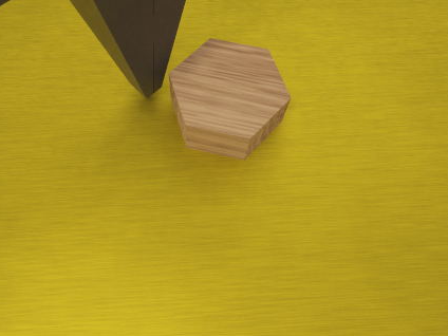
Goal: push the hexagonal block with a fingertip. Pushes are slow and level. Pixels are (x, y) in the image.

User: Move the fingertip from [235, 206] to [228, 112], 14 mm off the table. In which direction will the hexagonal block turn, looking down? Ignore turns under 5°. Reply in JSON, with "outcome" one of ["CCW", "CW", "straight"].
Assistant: {"outcome": "straight"}
